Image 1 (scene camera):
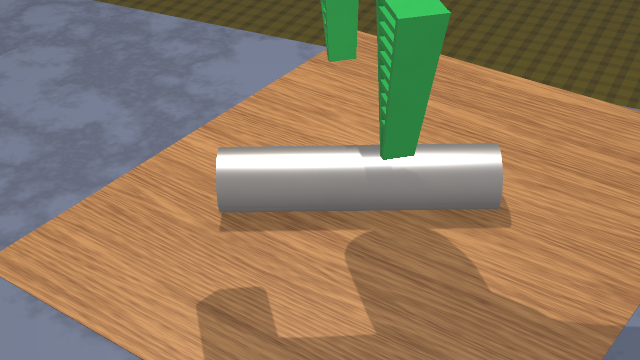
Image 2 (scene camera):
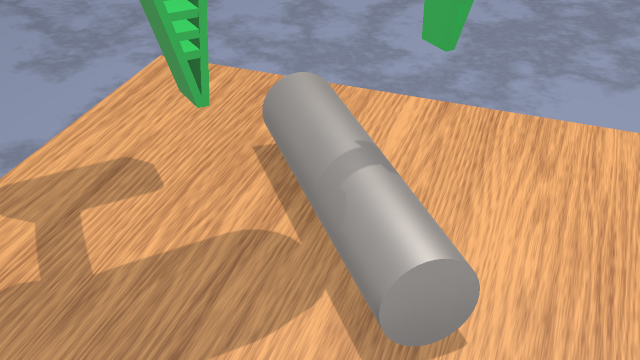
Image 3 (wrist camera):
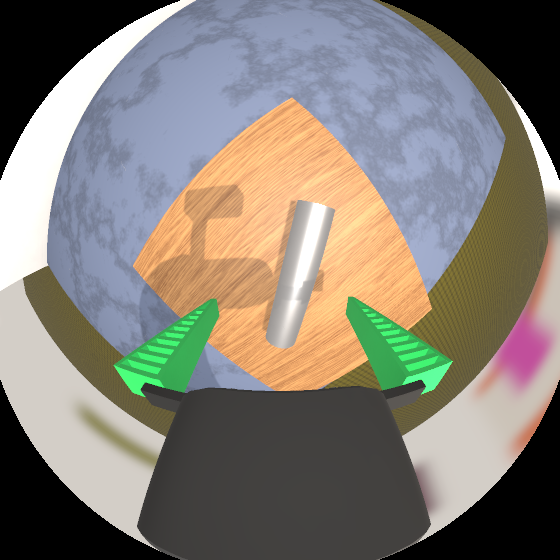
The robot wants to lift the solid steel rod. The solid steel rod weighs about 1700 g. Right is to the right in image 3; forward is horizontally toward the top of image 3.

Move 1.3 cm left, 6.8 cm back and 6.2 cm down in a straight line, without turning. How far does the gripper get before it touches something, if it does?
All the way
